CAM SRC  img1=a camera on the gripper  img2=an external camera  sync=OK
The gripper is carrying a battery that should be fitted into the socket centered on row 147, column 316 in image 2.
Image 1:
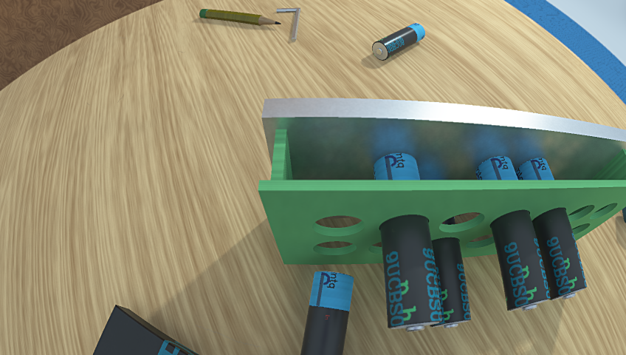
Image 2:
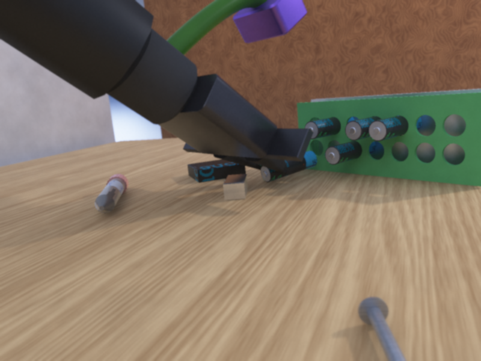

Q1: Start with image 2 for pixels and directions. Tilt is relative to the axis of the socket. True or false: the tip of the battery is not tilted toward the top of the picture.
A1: False

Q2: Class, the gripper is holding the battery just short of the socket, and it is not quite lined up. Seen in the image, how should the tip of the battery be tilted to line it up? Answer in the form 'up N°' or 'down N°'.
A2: down 3°

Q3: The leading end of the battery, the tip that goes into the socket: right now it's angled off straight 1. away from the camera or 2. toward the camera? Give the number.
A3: 2

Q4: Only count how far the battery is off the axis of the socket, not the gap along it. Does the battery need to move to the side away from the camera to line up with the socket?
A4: No

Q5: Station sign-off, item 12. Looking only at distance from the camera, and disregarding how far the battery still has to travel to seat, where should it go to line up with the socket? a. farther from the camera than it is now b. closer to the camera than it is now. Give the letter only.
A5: b

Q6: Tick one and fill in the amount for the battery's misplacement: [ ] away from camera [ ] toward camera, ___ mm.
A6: Away from camera, 1.9 mm

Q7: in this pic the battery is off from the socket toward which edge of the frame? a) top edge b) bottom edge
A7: b
